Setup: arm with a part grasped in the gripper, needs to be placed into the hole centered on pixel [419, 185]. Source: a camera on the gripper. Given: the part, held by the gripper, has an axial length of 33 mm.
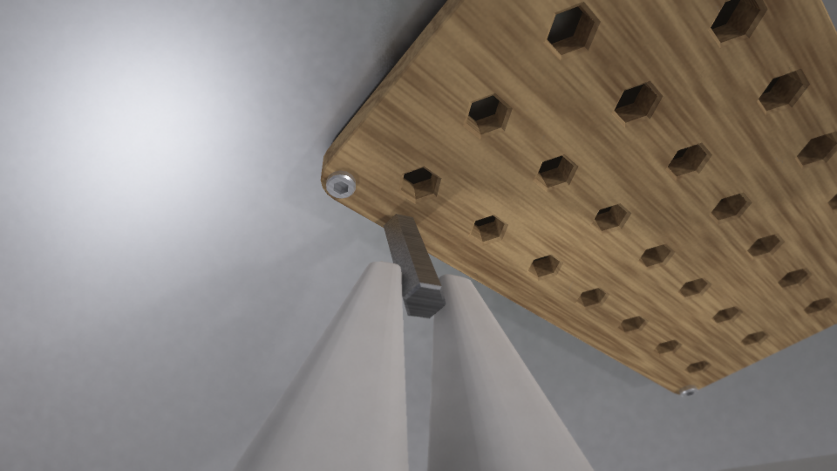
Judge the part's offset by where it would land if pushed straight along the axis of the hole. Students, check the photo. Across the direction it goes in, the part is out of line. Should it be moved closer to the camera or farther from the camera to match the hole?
Closer

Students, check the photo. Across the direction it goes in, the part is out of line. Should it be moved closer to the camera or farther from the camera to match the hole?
Closer

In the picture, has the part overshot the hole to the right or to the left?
It has overshot to the left.

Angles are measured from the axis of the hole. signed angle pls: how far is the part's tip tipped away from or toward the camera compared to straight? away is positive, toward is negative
+14°

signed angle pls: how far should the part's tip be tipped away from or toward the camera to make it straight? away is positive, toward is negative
-14°

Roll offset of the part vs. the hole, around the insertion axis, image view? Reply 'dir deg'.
ccw 21

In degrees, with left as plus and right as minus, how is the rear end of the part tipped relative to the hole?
-7°

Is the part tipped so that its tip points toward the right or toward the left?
Its tip points toward the left.
